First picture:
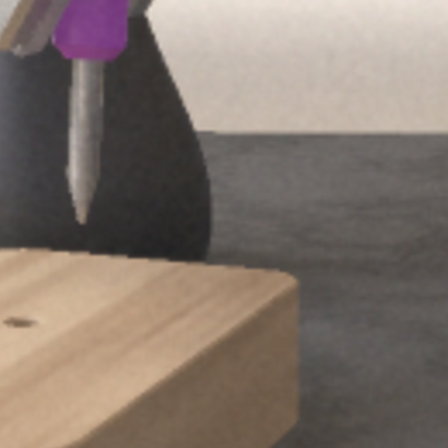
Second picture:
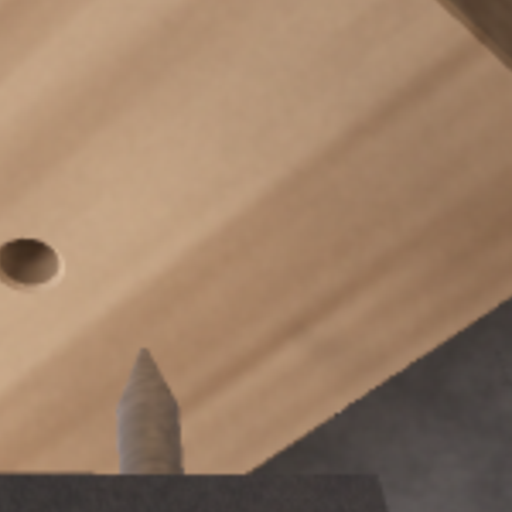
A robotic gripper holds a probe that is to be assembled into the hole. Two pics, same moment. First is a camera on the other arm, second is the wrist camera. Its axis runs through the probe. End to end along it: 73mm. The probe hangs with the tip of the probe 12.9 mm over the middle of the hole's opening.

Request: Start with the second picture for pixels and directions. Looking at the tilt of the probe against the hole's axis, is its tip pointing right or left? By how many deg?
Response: Left, 5°

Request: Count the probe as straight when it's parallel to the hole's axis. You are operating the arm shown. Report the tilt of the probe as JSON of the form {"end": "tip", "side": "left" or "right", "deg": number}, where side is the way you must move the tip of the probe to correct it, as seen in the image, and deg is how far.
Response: {"end": "tip", "side": "right", "deg": 5}

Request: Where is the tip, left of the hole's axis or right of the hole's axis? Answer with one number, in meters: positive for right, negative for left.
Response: 0.0097

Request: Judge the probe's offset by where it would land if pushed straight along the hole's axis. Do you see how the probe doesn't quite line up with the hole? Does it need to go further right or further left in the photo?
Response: It needs to go further left.

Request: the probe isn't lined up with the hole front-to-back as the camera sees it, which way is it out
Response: forward, toward the camera

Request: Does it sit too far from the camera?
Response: No.

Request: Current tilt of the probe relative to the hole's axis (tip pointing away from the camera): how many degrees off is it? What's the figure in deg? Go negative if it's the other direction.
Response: 4

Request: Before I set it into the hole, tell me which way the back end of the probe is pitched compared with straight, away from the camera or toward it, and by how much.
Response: Toward the camera by 4°

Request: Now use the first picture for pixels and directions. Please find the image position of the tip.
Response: (81, 223)

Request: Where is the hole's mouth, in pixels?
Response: (24, 321)

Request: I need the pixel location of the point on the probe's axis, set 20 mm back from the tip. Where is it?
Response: (87, 85)

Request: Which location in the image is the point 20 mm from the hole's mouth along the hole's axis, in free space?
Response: (18, 185)

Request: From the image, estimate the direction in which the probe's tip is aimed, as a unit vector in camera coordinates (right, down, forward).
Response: [-0.07, 0.97, 0.24]

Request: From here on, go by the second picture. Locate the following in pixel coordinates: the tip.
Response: (144, 351)

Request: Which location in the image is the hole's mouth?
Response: (28, 265)

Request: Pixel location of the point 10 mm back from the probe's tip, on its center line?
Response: (149, 439)

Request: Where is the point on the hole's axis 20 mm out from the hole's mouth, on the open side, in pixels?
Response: (2, 441)

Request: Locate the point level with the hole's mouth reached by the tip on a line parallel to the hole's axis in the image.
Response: (153, 241)

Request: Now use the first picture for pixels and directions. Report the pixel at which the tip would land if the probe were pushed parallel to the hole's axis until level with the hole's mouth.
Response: (84, 308)

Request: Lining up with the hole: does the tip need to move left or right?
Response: Left

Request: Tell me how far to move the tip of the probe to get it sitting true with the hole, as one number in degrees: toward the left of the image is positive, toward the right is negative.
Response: -5°

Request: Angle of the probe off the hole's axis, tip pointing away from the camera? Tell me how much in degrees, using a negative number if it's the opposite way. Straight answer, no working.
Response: -5

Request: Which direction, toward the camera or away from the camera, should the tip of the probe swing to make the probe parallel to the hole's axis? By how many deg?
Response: Away, 5°
